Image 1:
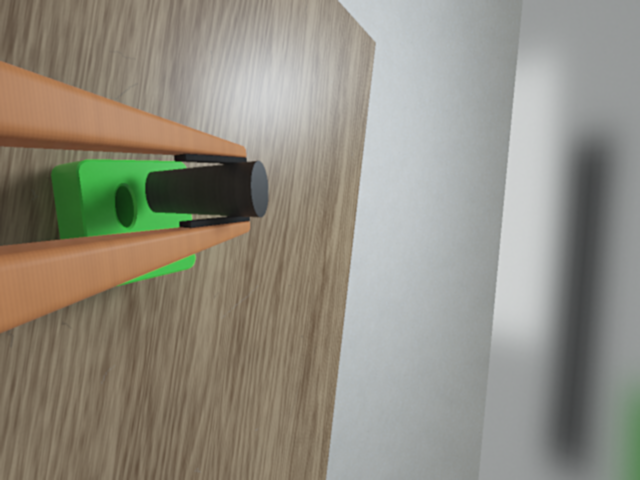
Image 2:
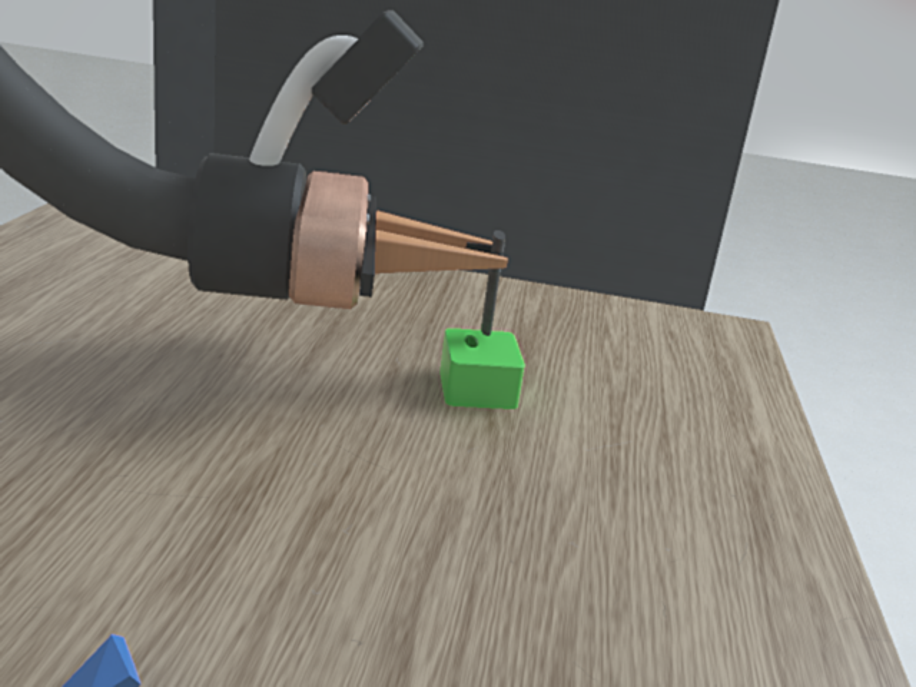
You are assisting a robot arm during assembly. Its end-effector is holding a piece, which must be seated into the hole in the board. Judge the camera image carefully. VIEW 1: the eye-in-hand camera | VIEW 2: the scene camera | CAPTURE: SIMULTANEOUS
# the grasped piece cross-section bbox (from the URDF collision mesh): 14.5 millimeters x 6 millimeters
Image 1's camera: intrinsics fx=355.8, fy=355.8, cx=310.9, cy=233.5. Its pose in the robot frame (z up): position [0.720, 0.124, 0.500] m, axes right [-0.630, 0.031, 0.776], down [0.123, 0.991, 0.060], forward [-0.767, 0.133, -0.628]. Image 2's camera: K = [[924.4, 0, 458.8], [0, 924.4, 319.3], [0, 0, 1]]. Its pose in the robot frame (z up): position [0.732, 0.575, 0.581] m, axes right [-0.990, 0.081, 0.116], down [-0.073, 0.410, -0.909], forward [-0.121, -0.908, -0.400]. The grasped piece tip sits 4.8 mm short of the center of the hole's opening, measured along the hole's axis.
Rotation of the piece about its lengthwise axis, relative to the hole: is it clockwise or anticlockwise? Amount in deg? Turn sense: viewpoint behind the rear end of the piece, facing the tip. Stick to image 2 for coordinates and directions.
1° clockwise
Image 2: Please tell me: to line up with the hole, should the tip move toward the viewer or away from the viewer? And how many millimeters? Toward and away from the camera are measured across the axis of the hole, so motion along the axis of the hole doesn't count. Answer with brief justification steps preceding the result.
Image 2: tip at (486, 330), hole at (471, 341)
Image 1: tip at (153, 192), hole at (125, 206)
Let g be the gap along the axis, d the offset away from image 2's camera, and s the offset to the right in image 2
s ≈ 7.0 mm
In image 2 it looks 6.8 mm out along the axis: 0.91 g + 0.42 d = 6.8
In image 1 it looks -5.3 mm across the axis (down is positive): -1.0 d + 0.07 s = -5.3
Solving: g = 4.8 mm, d = 5.8 mm
Answer: 5.8 mm toward
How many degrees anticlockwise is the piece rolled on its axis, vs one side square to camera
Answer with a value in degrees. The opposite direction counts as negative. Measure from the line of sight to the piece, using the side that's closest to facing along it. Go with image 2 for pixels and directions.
+9
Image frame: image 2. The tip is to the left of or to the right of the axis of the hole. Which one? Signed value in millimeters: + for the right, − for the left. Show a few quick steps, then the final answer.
Tip at (486, 330), hole at (471, 341)
Gap along the axis ≈ 4.8 mm
Pushed straight in, it lands at (485, 338)
Its miss has a component of 13.1 px to the right
Scale that way ≈ 1.85 px/mm
Offset = 13.1 / 1.85 = 7.1 mm
Answer: +7.1
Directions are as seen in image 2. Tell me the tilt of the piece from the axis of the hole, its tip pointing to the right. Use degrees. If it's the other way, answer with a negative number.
0
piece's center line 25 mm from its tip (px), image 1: (193, 191)
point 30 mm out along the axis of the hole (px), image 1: (171, 208)
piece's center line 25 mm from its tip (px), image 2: (492, 287)
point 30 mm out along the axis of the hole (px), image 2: (478, 289)
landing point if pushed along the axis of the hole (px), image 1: (146, 192)
